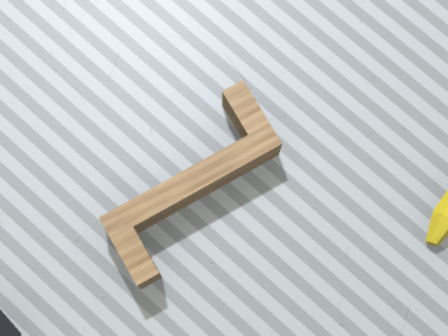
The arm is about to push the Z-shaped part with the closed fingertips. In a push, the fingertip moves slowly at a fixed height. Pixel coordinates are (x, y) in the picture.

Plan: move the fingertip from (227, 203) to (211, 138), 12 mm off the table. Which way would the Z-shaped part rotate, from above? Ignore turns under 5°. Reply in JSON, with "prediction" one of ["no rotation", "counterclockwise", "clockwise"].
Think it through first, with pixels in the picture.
In the picture, it goes mostly up.
The center of mass is at (192, 185).
The push's line passes right of the center of mass.
Pushing up, right of the center of mass, turns it counterclockwise.
Answer: {"prediction": "counterclockwise"}
